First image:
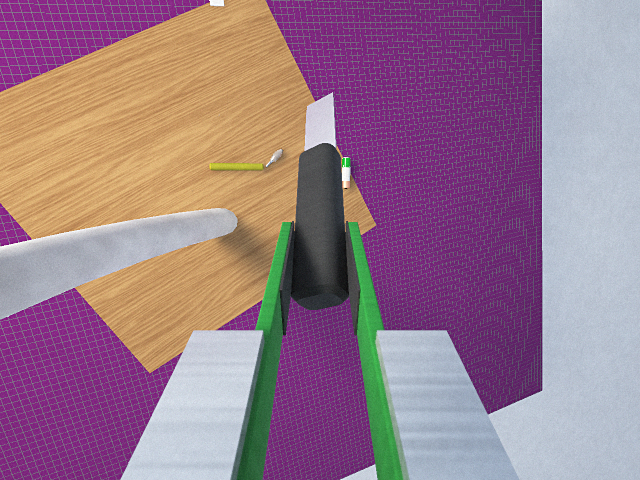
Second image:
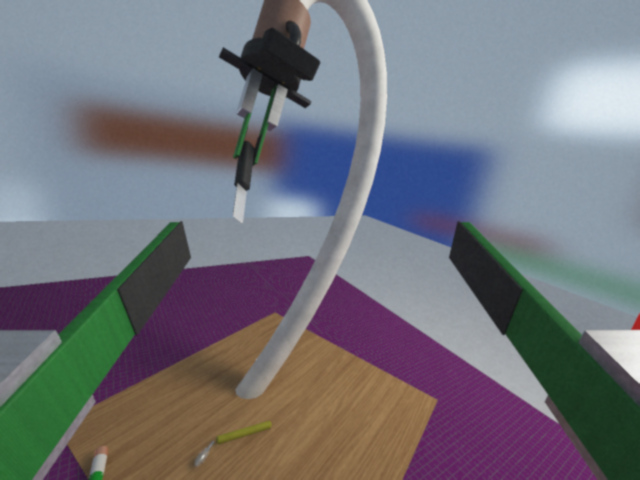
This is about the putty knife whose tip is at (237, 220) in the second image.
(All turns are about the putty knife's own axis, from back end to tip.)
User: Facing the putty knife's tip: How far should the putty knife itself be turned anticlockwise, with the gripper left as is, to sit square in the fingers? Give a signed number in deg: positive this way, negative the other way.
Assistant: 30
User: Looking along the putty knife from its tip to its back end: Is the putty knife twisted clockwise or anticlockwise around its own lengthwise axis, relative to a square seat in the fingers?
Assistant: clockwise
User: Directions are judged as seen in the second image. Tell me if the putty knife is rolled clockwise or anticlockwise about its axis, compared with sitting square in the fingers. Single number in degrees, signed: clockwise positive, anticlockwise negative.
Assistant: 30
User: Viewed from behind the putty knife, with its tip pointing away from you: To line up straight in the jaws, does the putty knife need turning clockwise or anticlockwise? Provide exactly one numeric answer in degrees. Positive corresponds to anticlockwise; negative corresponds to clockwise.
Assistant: -30
